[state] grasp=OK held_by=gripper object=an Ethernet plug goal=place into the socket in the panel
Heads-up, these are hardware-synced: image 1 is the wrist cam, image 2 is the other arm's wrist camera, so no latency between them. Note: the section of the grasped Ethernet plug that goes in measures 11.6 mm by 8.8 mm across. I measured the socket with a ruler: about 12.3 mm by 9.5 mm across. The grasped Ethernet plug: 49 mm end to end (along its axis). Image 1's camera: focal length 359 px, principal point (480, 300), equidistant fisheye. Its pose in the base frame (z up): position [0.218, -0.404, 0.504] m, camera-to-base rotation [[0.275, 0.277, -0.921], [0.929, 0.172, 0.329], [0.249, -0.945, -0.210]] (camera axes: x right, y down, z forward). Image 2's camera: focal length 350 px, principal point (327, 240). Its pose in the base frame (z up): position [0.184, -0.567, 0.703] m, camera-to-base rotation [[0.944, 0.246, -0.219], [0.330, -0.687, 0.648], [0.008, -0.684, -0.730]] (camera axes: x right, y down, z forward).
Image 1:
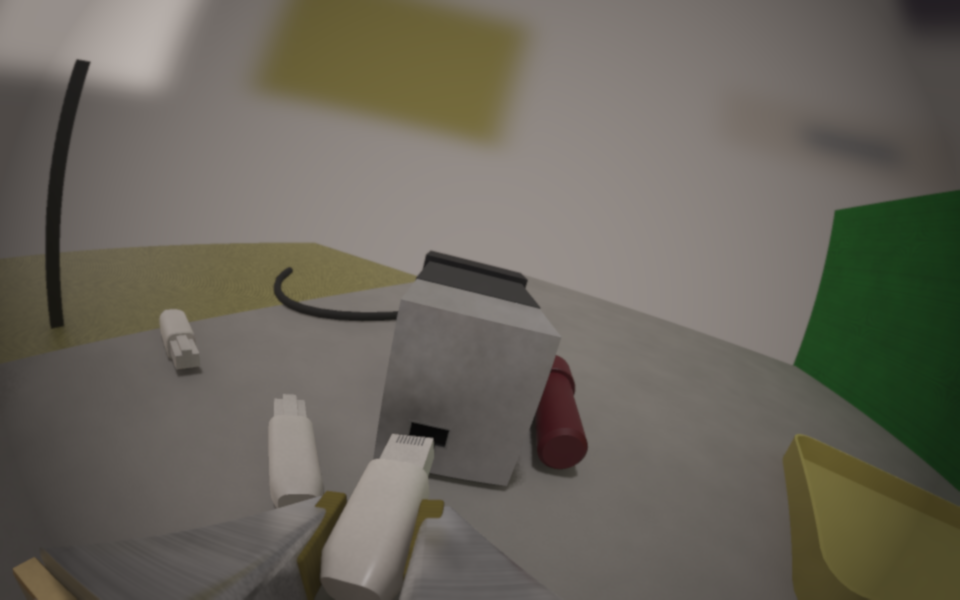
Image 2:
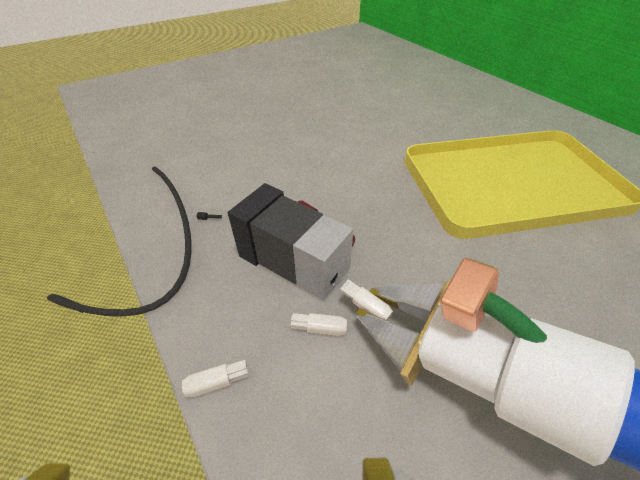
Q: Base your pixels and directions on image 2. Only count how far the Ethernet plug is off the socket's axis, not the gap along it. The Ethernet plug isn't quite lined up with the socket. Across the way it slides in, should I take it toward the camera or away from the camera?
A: away

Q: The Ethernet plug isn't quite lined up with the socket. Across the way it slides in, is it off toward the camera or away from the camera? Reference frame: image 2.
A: toward

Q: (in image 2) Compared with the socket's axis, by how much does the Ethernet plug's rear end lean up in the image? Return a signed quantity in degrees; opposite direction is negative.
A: -7

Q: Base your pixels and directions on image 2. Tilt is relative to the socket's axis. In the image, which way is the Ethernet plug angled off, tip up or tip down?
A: Tip up

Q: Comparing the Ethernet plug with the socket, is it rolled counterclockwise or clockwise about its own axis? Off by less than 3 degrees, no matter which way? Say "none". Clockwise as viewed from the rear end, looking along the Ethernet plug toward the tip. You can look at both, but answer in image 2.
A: Counterclockwise

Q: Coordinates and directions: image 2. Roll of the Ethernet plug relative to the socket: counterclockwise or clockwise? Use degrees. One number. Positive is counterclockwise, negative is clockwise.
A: 13
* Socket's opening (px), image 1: (428, 434)
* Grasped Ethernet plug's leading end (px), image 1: (413, 445)
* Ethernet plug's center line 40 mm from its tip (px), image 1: (366, 559)
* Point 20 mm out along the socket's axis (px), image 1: (422, 475)
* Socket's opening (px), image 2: (334, 278)
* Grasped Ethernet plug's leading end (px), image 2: (344, 285)
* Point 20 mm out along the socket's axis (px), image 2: (352, 288)
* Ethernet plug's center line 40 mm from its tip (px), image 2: (380, 311)
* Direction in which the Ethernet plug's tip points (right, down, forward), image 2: [-0.76, -0.51, 0.39]
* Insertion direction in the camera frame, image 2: [-0.83, -0.41, 0.37]
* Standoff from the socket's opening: 13.5 mm
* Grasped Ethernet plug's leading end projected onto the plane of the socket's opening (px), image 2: (331, 278)
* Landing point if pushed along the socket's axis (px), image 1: (418, 420)

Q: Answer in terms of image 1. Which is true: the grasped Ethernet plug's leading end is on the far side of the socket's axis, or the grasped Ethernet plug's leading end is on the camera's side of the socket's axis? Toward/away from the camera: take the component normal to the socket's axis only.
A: Camera's side
